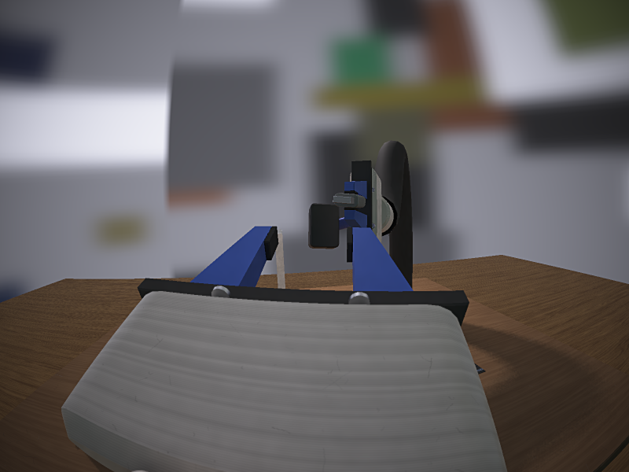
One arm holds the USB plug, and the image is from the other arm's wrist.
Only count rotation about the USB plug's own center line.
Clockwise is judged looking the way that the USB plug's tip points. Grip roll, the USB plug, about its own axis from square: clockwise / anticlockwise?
Anticlockwise
